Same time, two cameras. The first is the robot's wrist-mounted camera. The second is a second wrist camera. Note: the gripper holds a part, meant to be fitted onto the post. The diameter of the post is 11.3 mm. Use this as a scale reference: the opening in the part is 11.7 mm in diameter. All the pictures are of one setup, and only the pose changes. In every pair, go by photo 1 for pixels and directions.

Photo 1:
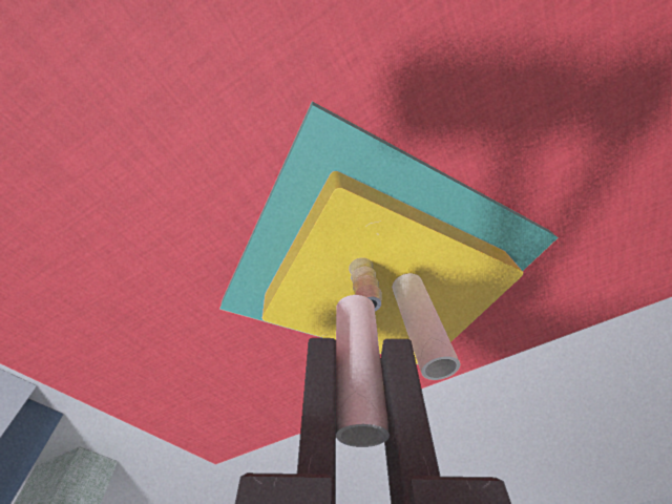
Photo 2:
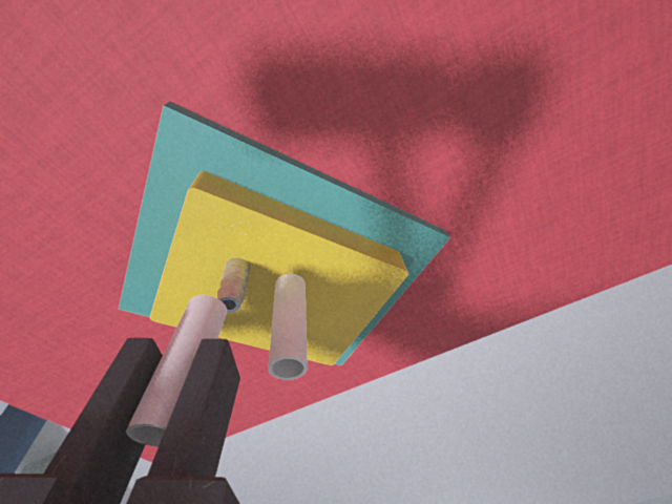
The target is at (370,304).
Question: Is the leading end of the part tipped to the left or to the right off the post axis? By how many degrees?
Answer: 5.8 degrees right
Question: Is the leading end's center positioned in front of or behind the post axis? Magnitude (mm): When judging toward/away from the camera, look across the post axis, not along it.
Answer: 4 mm in front
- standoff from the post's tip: 4 mm

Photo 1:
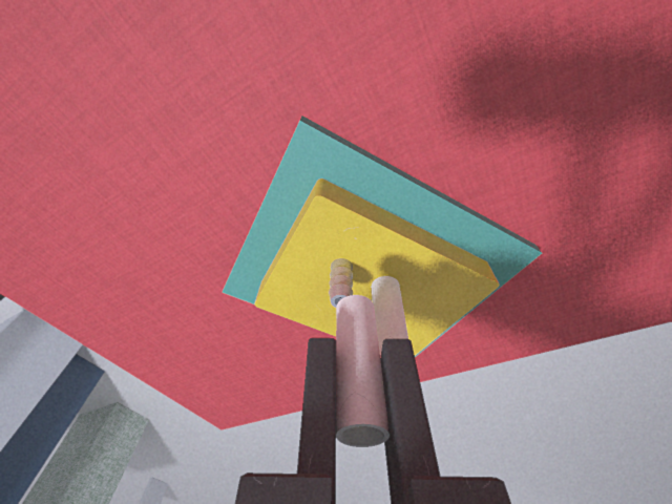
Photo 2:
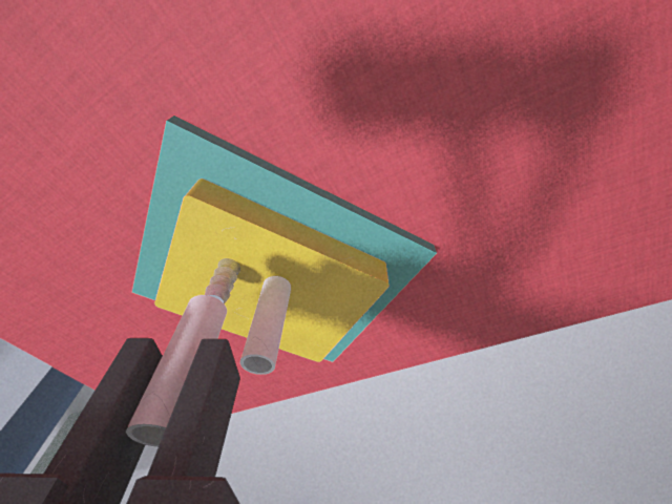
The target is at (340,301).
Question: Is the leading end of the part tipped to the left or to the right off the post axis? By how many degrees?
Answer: 1.7 degrees left
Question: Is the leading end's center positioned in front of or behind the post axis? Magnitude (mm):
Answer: 13 mm in front
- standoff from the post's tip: 15 mm
